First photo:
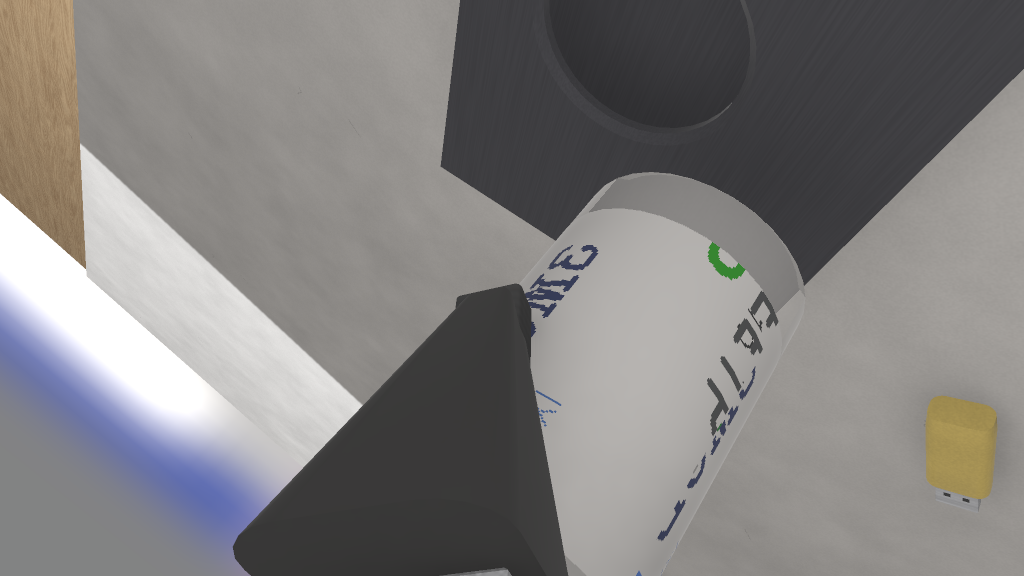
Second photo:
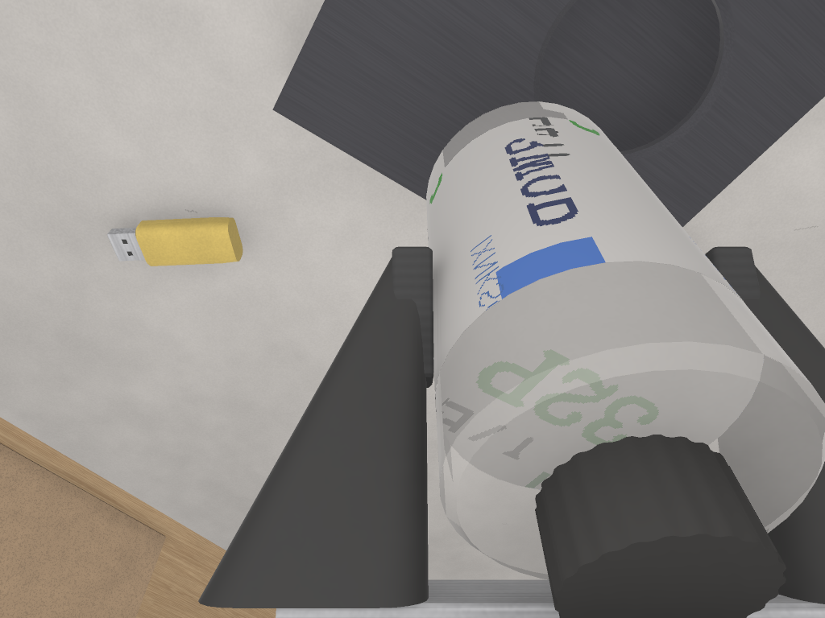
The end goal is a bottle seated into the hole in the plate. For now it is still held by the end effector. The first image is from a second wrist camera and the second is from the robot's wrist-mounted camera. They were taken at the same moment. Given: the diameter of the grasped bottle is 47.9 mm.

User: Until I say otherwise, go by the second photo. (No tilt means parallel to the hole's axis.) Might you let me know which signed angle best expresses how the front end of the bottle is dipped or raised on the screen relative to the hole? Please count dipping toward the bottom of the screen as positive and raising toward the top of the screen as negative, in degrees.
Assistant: +2°

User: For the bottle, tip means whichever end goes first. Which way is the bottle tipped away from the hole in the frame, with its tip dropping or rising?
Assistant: dropping

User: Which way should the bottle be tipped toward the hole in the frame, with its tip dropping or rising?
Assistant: rising

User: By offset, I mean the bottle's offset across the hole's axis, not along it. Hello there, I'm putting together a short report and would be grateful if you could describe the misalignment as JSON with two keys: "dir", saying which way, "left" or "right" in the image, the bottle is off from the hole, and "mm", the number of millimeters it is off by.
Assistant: {"dir": "left", "mm": 32.3}

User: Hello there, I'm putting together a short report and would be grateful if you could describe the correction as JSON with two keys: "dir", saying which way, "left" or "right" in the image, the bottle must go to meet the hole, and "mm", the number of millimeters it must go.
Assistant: {"dir": "right", "mm": 32.3}

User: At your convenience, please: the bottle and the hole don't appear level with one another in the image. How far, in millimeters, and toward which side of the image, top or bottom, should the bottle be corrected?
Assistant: Toward the top, 21.6 mm
